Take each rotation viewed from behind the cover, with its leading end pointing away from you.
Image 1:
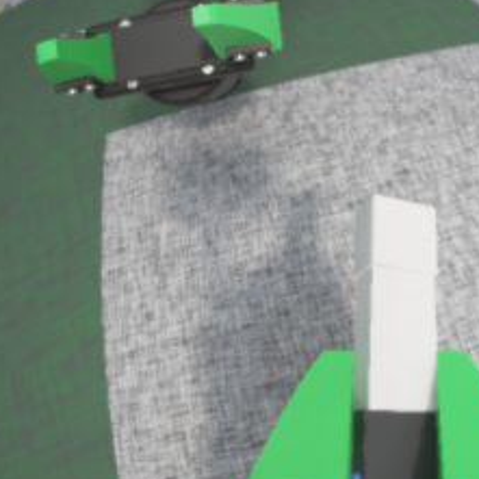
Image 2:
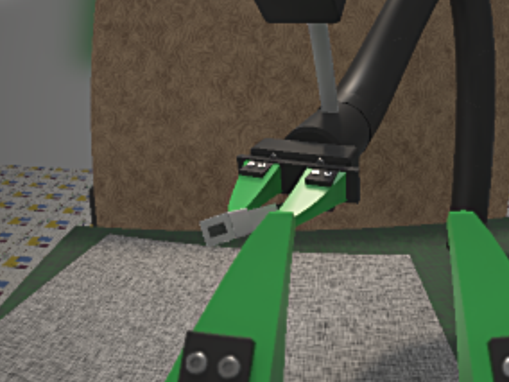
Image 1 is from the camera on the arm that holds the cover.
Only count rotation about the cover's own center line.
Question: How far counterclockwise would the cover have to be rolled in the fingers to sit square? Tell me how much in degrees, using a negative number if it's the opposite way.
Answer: 26
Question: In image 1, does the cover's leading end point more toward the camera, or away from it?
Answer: Away
